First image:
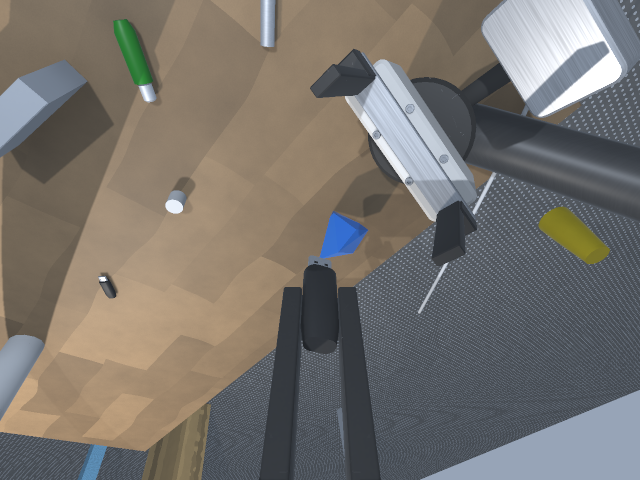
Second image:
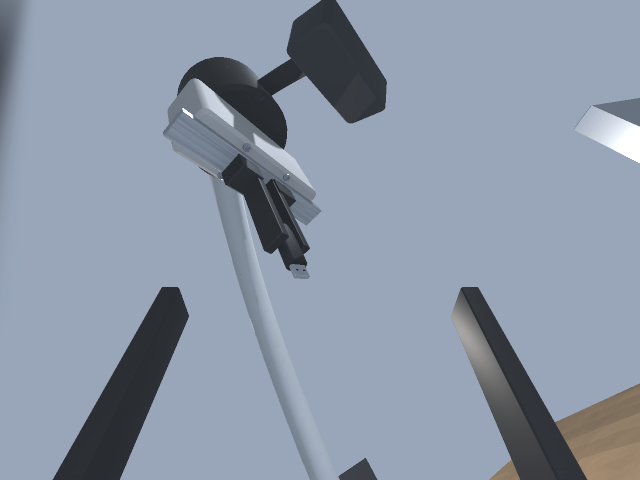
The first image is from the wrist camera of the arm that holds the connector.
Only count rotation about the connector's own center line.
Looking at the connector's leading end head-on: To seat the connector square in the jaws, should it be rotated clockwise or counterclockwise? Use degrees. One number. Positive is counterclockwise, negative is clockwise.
-20
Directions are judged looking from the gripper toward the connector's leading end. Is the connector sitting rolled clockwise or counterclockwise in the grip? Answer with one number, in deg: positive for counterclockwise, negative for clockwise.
-20
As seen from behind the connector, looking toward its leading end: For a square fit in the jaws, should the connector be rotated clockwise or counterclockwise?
Counterclockwise
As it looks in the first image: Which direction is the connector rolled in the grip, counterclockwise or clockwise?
Clockwise
